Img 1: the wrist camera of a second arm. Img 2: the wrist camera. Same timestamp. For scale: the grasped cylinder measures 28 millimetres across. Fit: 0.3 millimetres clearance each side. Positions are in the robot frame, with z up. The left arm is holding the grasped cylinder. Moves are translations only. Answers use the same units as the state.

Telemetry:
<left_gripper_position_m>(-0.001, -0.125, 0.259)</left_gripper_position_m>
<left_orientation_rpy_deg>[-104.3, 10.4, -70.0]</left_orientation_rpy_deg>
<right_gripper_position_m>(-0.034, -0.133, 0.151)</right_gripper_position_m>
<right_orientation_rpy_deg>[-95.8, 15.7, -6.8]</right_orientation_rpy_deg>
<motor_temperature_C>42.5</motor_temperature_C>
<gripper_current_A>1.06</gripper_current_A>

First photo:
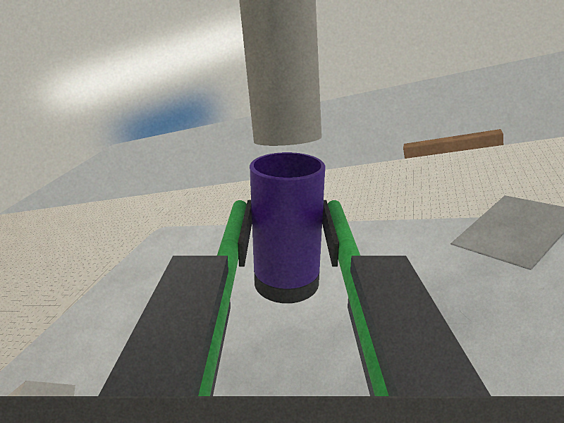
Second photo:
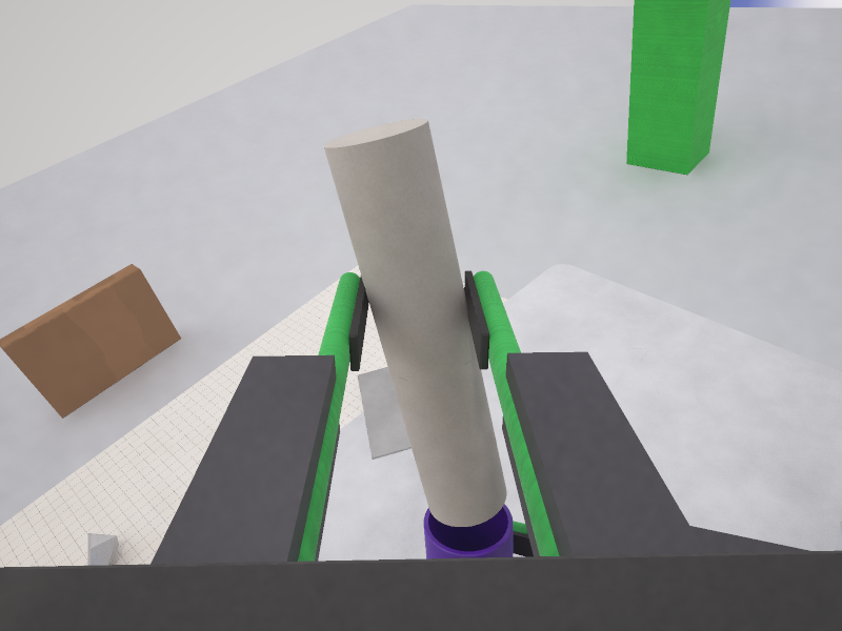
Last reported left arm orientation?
[-104.3, 10.4, -70.0]
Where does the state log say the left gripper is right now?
(-0.001, -0.125, 0.259)
